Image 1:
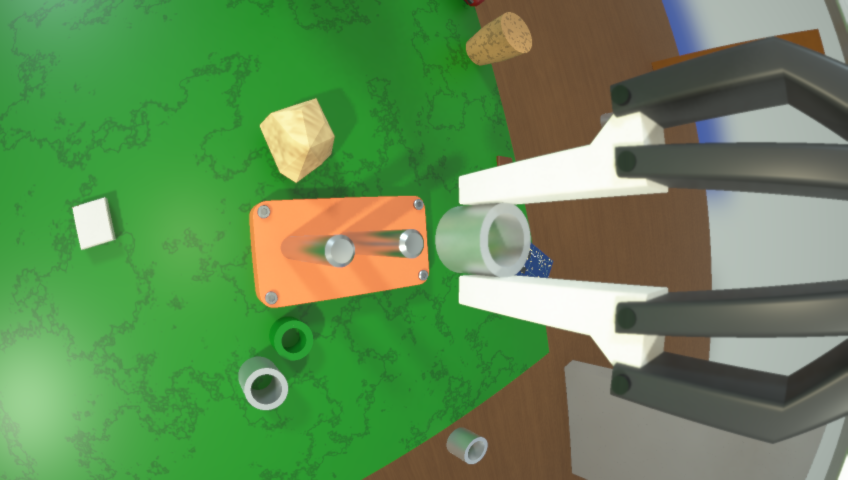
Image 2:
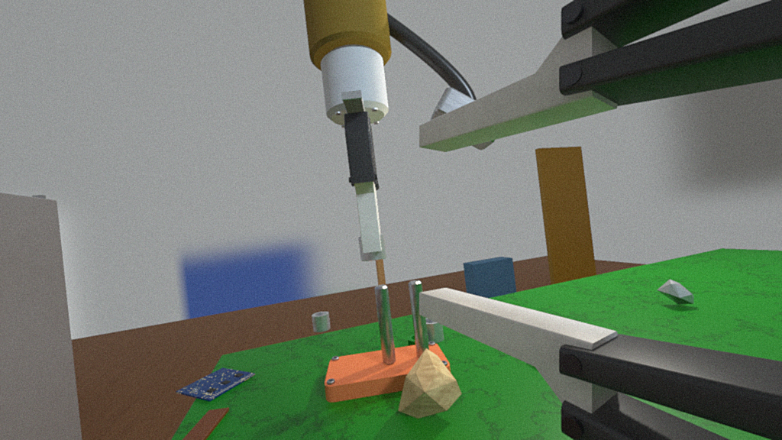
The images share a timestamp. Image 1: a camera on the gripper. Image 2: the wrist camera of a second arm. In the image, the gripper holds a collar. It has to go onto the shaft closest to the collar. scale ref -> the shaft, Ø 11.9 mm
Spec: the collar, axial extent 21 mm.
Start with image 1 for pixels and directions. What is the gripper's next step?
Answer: Shift the collar 3.4 mm toward the viewer. Then push it straight on.
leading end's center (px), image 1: [461, 239]
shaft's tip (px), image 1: [414, 243]
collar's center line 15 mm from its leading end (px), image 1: [492, 240]
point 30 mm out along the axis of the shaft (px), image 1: [464, 244]
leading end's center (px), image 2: [373, 259]
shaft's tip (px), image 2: [380, 285]
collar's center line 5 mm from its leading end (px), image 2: [373, 253]
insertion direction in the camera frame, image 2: [0.11, 0.99, -0.01]
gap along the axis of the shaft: 24.5 mm
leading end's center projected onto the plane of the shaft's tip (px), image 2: [377, 286]
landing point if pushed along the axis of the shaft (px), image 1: [421, 239]
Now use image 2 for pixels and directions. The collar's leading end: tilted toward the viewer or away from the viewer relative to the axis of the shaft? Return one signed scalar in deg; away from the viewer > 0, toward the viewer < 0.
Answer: -1
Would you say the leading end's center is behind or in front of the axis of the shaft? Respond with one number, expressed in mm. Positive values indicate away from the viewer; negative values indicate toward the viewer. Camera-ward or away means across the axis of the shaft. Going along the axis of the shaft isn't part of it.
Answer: -1.5
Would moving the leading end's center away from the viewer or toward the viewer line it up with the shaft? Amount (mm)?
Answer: 1.5 mm away
